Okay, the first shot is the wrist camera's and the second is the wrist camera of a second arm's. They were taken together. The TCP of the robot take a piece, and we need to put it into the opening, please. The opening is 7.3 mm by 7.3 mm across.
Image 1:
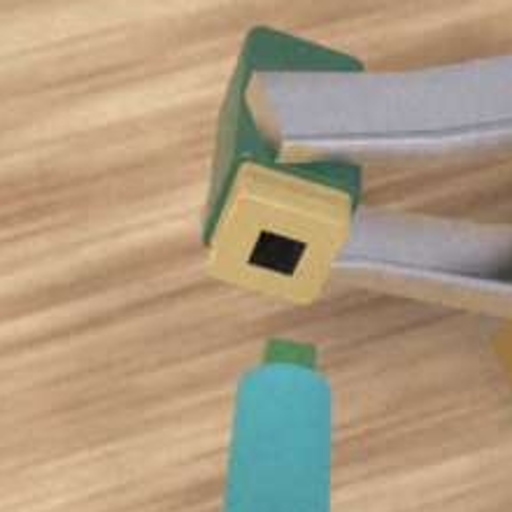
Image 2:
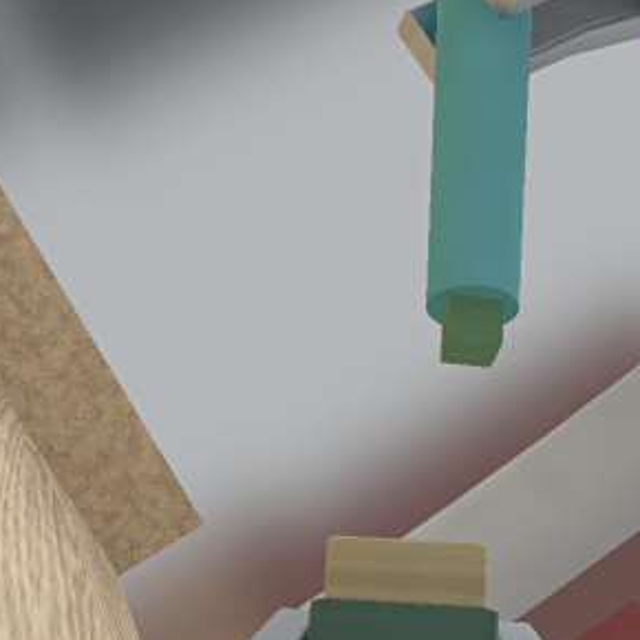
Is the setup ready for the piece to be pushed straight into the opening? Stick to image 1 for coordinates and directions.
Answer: No. Turn the piece 7° clockwise, as seen from its tail end. Move the piece 2.6 mm to the left and 6.2 mm away from the viewer. Then push it straight in.
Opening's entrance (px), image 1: [276, 253]
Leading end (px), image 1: [286, 356]
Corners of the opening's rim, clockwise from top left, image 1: [262, 230], [306, 243], [290, 275], [247, 263]
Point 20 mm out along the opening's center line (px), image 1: [269, 348]
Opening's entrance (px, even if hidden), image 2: [407, 556]
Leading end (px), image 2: [470, 355]
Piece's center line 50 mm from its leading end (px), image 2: [483, 32]
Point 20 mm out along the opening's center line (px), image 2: [415, 404]
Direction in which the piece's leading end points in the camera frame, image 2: [-0.06, 0.96, -0.29]
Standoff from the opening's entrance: 26.8 mm
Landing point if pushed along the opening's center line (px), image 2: [462, 558]
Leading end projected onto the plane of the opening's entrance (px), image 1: [295, 224]

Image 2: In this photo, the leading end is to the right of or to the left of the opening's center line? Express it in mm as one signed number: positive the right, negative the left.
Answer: 6.7
